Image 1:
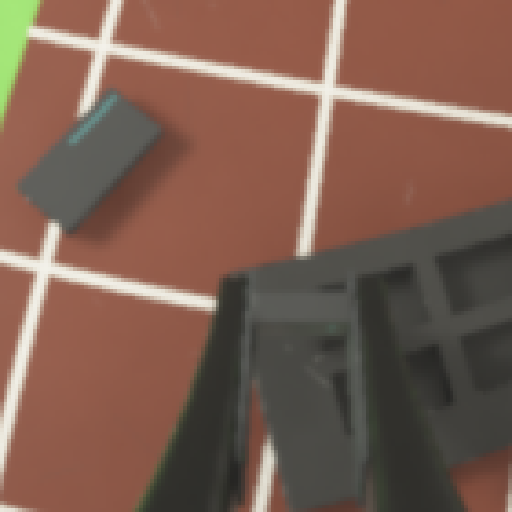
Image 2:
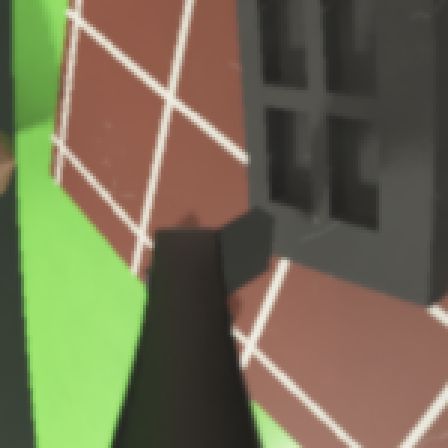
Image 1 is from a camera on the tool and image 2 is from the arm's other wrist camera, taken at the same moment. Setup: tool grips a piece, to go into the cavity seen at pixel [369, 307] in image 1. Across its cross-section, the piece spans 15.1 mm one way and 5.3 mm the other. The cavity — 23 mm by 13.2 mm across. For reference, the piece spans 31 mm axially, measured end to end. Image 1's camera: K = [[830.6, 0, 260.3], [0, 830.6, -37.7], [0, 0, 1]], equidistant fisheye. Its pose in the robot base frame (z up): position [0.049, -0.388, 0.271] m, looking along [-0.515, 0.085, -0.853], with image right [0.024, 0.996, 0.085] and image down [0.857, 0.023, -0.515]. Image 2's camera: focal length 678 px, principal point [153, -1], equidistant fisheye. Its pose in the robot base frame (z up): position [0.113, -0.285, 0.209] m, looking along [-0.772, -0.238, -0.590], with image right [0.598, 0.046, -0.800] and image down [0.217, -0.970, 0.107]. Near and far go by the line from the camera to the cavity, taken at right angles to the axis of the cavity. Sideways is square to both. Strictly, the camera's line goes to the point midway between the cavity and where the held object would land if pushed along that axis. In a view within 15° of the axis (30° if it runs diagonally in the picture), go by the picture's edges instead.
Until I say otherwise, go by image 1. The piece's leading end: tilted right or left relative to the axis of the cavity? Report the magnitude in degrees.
right, 7°

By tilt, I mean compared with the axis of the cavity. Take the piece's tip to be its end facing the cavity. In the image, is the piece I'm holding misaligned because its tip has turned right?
Yes

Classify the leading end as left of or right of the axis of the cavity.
left

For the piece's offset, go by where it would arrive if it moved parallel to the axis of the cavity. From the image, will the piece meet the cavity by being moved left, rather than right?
No

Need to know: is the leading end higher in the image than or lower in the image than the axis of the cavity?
lower

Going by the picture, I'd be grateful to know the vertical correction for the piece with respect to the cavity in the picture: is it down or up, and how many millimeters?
Up, 4 mm

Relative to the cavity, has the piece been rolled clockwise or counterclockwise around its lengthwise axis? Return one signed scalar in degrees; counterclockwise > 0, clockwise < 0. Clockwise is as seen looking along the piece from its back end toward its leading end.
-15
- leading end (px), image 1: [300, 322]
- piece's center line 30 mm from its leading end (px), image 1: [302, 307]
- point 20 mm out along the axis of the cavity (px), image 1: [393, 292]
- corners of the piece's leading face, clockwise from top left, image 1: [260, 309], [341, 309], [341, 336], [260, 336]
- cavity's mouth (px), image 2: [288, 159]
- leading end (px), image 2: [264, 237]
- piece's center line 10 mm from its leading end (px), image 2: [231, 258]
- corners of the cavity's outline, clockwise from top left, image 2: [263, 105], [308, 112], [312, 213], [268, 201]
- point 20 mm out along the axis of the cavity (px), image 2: [220, 184]
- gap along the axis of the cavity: 9 mm
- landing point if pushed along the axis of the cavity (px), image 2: [291, 224]
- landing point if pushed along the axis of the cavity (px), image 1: [295, 327]
